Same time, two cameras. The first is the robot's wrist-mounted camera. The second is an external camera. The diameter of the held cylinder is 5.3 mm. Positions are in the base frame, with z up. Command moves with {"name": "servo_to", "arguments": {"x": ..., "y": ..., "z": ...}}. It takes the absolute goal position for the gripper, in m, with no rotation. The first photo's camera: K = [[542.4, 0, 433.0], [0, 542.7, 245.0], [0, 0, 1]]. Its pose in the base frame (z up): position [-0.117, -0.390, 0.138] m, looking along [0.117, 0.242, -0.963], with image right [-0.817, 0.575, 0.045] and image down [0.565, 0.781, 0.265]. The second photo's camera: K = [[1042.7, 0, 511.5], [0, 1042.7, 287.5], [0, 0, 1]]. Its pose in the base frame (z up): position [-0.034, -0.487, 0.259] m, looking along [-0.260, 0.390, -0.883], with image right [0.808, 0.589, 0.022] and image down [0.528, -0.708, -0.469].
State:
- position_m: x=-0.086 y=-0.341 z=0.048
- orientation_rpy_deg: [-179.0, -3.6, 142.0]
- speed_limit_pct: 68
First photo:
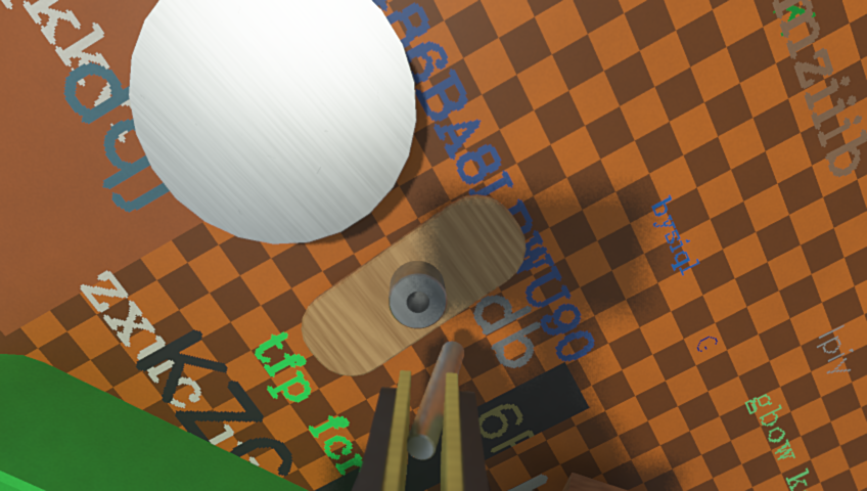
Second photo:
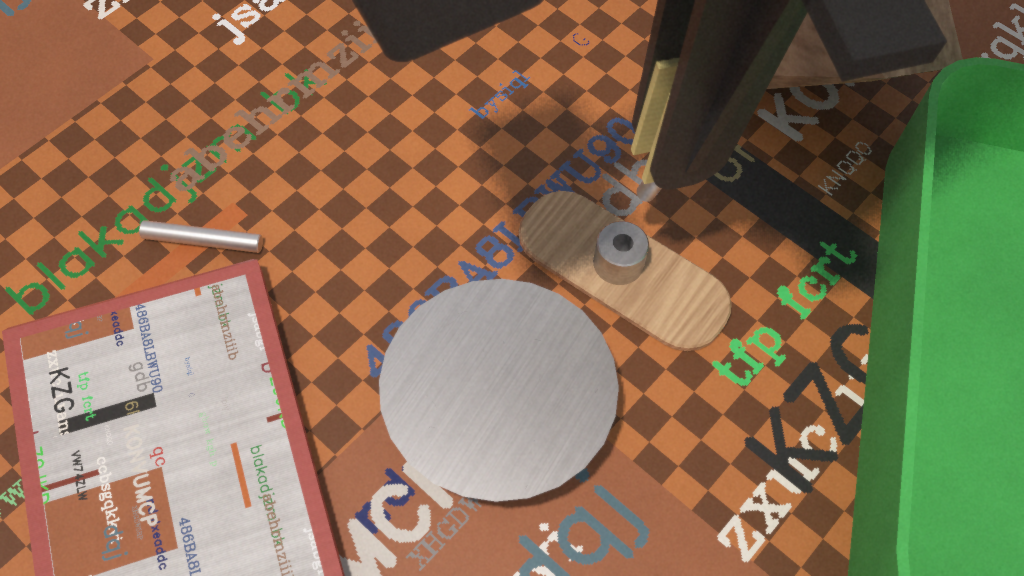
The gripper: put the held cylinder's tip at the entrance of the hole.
{"name": "servo_to", "arguments": {"x": -0.084, "y": -0.353, "z": 0.039}}
